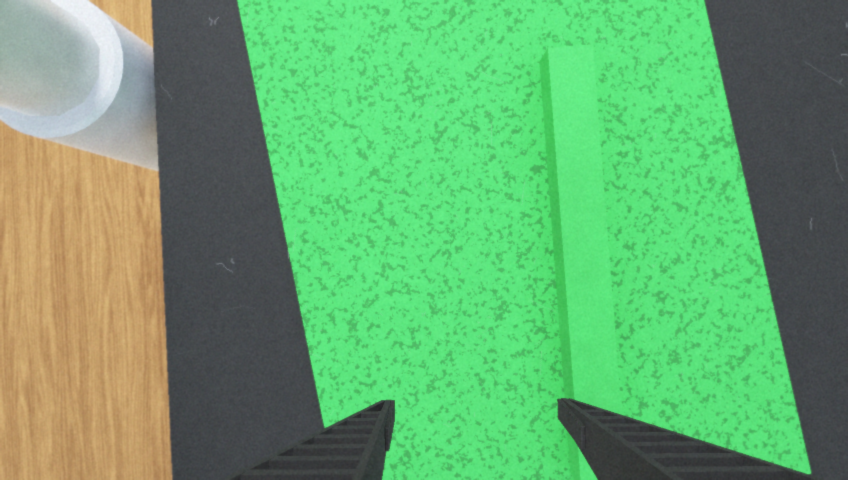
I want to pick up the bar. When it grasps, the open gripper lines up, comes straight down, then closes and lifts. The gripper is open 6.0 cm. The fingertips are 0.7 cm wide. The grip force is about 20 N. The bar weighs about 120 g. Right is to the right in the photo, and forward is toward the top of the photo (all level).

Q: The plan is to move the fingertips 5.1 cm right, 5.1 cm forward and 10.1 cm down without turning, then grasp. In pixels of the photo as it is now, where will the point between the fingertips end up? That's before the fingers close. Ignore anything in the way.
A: (538, 261)

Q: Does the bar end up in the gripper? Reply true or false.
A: false
